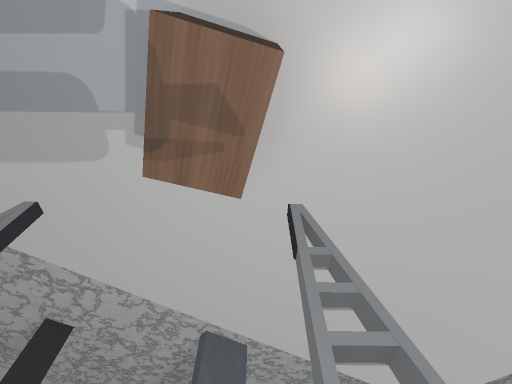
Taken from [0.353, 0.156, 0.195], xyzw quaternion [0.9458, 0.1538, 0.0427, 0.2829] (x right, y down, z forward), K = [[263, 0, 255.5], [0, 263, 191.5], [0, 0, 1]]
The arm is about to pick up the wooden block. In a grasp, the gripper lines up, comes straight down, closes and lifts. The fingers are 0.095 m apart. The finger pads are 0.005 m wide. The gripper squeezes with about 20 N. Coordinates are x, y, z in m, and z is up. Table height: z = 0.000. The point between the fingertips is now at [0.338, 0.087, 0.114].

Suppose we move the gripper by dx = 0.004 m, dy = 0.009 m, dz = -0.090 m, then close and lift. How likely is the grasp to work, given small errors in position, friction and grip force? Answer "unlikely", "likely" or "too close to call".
likely

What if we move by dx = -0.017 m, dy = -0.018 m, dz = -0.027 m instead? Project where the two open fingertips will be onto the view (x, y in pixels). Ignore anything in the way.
[46, 194] and [237, 195]

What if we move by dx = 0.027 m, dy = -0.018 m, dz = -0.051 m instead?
[152, 190] and [310, 192]

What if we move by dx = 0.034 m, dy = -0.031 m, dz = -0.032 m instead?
[151, 230] and [317, 231]
